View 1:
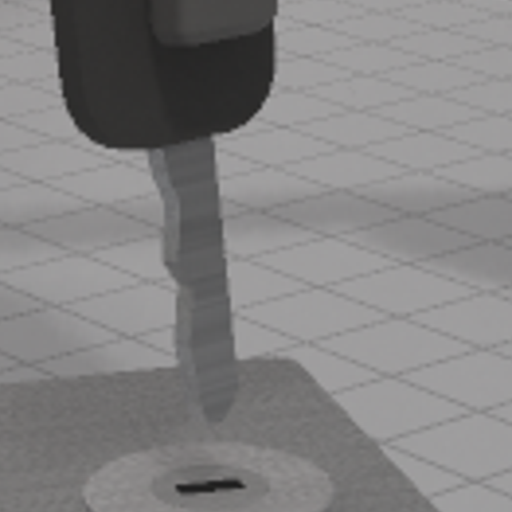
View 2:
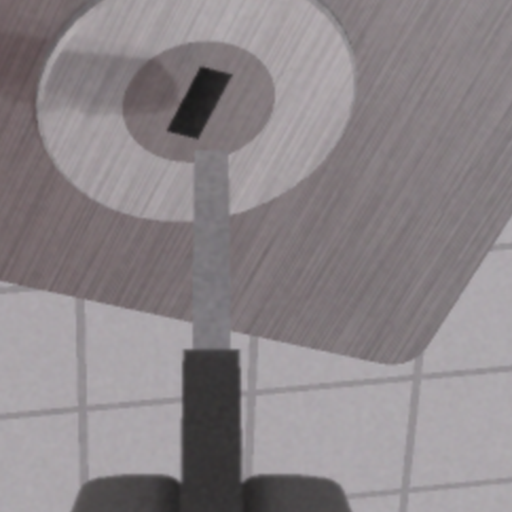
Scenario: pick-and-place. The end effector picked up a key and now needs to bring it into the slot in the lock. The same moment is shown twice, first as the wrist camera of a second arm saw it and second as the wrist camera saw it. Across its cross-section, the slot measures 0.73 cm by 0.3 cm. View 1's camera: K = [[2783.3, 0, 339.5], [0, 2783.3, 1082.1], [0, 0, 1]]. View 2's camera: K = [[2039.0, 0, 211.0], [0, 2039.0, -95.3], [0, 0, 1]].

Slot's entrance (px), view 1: (209,487)
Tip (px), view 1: (208,421)
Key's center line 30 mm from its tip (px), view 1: (177,129)
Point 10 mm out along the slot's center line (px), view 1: (208,397)
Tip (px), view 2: (211,159)
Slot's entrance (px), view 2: (199,102)
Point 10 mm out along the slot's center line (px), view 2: (216,180)
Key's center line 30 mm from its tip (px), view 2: (211,444)
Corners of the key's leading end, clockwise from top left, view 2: (194,149), (228,149), (228,169), (194,169)
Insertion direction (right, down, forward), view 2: [-0.14, -0.55, 0.83]
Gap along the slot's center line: 7.4 mm
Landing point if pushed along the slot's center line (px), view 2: (199,102)
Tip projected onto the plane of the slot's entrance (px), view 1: (209,487)

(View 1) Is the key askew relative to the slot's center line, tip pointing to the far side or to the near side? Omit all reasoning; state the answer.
Near side

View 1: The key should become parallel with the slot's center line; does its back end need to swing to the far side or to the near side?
Near side

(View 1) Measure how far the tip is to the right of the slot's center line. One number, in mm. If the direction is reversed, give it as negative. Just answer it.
0.0

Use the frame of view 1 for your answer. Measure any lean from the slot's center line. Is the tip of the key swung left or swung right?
It's swung right.

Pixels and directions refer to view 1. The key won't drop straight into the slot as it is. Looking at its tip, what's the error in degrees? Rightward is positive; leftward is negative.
+5°

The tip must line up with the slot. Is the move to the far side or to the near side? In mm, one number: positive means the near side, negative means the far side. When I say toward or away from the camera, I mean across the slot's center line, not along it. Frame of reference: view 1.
0.0

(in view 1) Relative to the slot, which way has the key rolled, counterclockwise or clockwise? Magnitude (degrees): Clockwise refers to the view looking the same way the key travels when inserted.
Counterclockwise, 24°

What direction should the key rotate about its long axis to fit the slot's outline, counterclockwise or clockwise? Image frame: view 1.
Clockwise
